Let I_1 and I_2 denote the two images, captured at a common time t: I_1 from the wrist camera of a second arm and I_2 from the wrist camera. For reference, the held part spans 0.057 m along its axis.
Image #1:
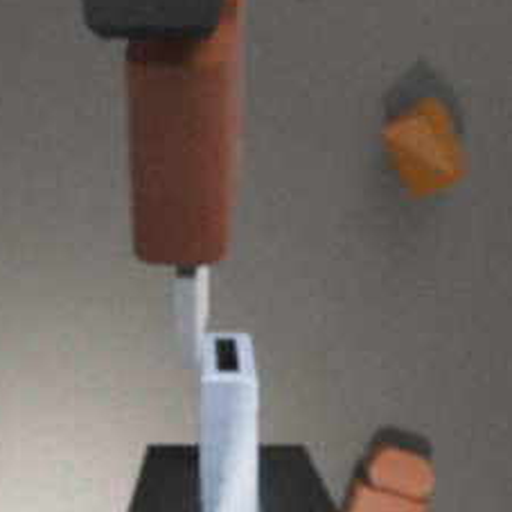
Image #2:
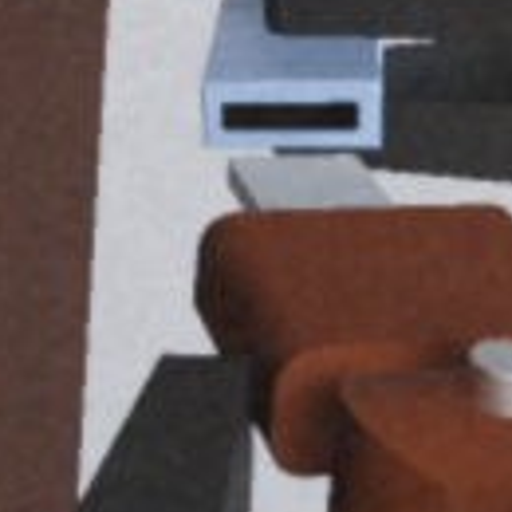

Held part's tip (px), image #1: (193, 337)
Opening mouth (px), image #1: (226, 354)
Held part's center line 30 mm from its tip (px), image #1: (190, 116)
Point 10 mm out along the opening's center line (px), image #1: (227, 273)
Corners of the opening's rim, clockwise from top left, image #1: (213, 337), (236, 337), (240, 372), (216, 372)
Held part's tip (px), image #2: (290, 167)
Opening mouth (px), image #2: (290, 116)
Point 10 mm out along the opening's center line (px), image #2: (284, 161)
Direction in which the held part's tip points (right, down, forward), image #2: [-0.31, -0.24, 0.92]
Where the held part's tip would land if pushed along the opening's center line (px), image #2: (291, 157)
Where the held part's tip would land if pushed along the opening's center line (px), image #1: (193, 354)
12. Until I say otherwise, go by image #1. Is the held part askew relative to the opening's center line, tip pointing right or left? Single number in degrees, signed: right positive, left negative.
0
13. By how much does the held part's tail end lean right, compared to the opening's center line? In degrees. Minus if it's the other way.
0
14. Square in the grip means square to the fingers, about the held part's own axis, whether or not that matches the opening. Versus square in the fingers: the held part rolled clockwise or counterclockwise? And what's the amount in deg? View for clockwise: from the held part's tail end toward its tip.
Clockwise, 5 degrees
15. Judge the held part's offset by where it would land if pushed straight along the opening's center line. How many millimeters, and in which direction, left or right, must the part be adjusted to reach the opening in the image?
4.0 mm, right
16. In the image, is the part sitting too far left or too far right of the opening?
Left
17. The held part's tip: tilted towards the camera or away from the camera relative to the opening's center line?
Away
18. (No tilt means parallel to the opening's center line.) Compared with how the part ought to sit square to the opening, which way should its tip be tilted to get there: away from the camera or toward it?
Toward it
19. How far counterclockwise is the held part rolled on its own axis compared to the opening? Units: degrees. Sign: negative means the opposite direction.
-7
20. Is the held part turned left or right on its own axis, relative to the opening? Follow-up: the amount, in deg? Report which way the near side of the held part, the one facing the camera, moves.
Left, 7 degrees
